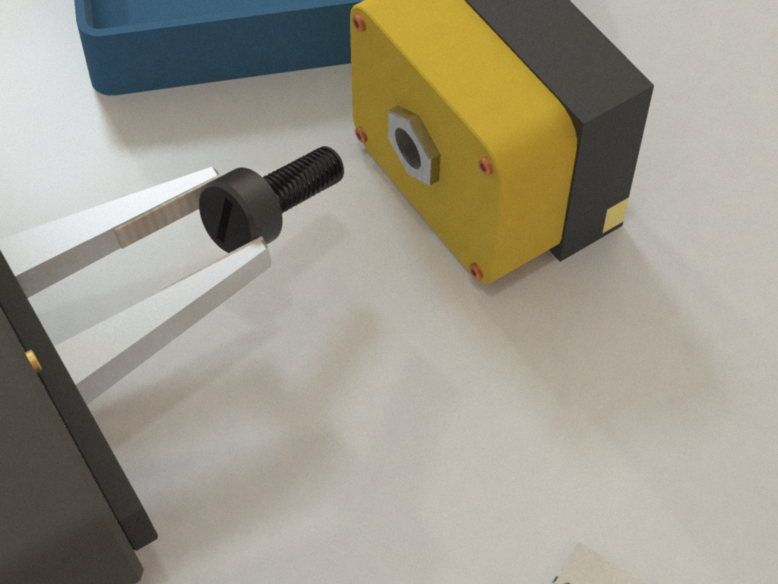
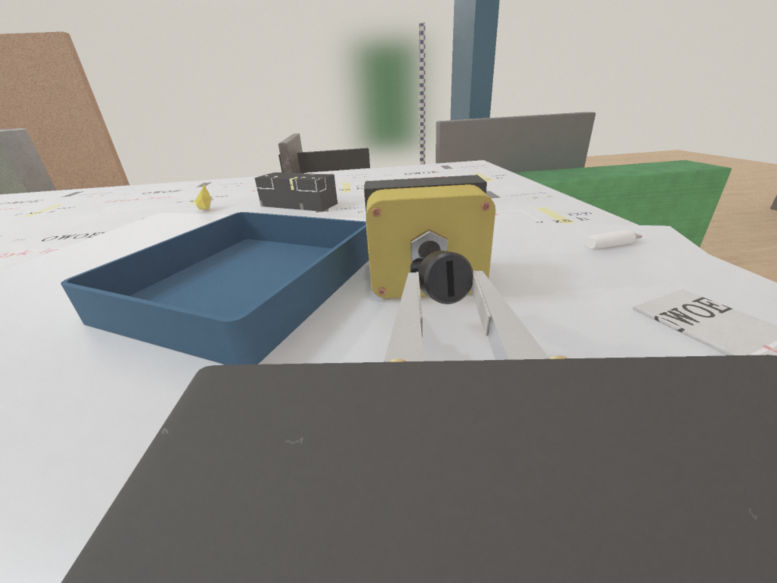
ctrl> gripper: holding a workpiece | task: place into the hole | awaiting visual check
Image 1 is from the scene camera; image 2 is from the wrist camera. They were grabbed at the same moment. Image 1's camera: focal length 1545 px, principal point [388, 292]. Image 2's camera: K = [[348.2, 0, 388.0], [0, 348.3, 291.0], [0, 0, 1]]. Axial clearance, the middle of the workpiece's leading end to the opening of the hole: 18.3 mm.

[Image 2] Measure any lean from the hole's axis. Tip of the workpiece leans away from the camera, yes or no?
Yes
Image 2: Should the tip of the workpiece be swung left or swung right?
It should be swung right.
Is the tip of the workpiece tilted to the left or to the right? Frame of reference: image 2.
The tip is tilted to the left.
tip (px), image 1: [330, 164]
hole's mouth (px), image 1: [407, 148]
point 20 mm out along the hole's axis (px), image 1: [339, 185]
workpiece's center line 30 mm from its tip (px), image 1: [242, 211]
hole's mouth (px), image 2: [429, 251]
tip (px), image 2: [419, 267]
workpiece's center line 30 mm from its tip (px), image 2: [444, 276]
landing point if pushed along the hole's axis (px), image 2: [416, 252]
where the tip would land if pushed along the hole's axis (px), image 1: [392, 131]
